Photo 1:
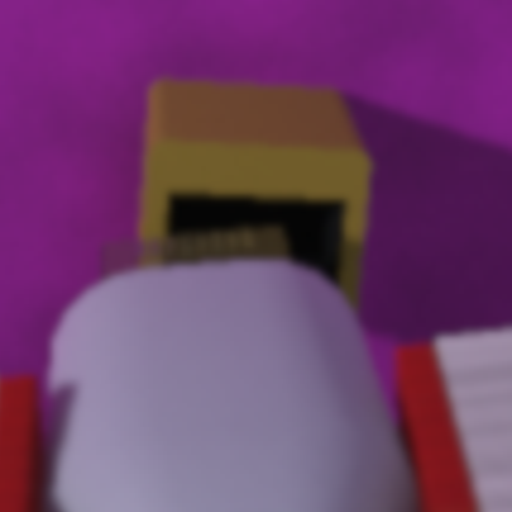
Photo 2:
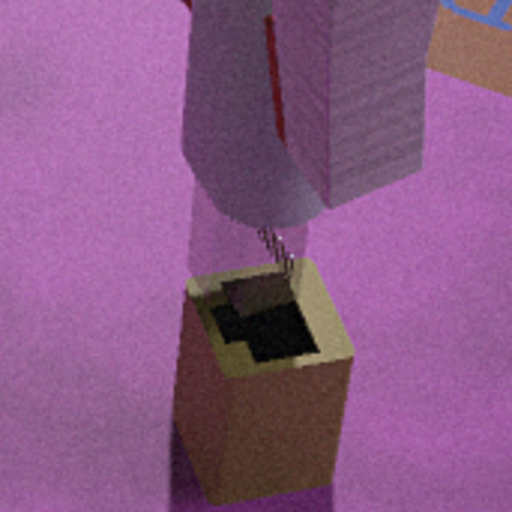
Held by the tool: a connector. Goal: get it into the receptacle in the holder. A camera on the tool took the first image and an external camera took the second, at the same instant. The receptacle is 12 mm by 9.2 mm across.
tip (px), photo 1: (195, 279)
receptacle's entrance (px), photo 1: (253, 244)
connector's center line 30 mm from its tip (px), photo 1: (220, 457)
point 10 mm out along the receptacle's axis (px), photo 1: (261, 288)
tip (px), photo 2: (245, 271)
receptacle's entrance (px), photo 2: (269, 316)
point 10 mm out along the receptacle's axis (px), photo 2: (279, 248)
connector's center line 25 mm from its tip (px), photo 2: (264, 95)
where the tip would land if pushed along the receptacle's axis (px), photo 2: (242, 293)
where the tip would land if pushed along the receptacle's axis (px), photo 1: (194, 265)
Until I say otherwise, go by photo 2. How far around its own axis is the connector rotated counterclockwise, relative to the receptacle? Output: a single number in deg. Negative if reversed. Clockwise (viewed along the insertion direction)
+8.3
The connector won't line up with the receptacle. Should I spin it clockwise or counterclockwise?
Spin it 8.3° clockwise.
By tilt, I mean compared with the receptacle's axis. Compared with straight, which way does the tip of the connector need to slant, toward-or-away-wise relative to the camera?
Toward the camera
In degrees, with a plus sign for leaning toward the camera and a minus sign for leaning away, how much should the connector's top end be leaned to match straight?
-1.7°
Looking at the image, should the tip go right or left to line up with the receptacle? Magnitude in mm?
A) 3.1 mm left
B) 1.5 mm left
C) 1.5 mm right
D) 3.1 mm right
D
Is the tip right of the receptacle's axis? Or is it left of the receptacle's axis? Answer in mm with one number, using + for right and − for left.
-3.1
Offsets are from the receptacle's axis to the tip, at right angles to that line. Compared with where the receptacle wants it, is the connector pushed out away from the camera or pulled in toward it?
Pushed out
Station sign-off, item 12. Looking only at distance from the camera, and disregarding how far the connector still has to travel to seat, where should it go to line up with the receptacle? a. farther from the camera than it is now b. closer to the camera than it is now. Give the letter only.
b
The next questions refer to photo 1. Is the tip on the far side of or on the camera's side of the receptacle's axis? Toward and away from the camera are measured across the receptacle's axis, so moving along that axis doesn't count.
far side
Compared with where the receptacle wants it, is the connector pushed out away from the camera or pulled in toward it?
Pushed out
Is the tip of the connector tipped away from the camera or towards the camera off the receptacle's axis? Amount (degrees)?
towards, 1.6°
